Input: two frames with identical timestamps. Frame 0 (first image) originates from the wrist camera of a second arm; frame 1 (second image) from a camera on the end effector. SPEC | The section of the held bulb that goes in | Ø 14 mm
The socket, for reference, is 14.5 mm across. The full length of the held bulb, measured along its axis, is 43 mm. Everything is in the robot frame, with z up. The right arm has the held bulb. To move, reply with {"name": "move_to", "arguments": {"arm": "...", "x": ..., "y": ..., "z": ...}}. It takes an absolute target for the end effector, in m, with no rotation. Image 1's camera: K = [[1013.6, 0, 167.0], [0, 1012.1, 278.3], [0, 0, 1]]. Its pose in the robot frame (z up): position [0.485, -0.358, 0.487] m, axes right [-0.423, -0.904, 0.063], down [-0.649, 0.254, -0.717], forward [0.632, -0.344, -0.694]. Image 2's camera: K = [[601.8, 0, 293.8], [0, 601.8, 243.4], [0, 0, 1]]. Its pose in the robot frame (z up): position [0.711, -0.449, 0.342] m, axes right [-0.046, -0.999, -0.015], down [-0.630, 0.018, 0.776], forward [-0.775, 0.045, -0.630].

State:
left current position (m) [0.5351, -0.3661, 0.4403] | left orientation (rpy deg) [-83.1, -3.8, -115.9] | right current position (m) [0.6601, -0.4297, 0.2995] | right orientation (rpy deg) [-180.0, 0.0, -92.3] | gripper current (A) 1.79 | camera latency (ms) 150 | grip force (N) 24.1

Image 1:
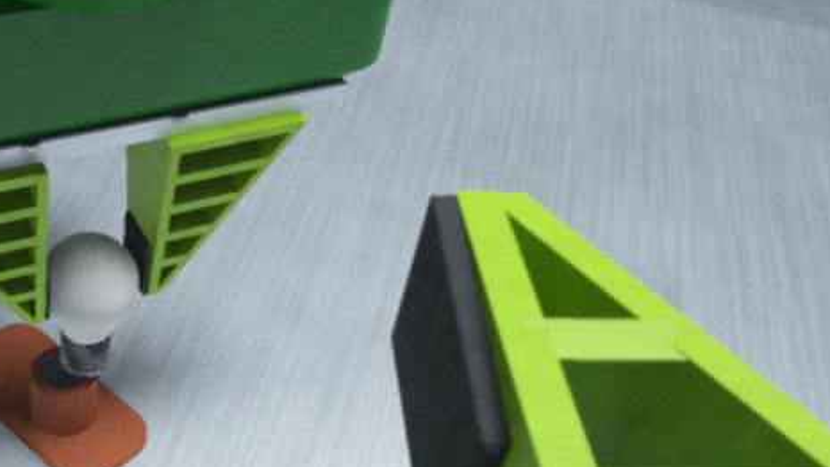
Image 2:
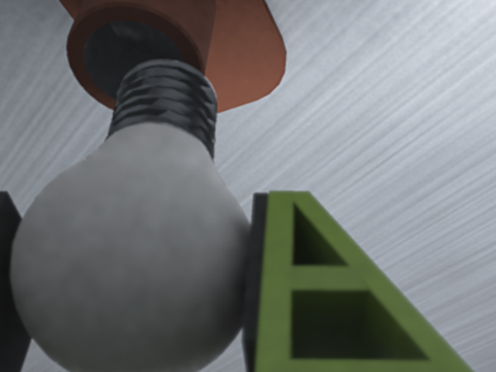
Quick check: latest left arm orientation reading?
[-83.1, -3.8, -115.9]
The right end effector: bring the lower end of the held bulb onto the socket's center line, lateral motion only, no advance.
{"name": "move_to", "arguments": {"arm": "right", "x": 0.6623, "y": -0.4246, "z": 0.2995}}
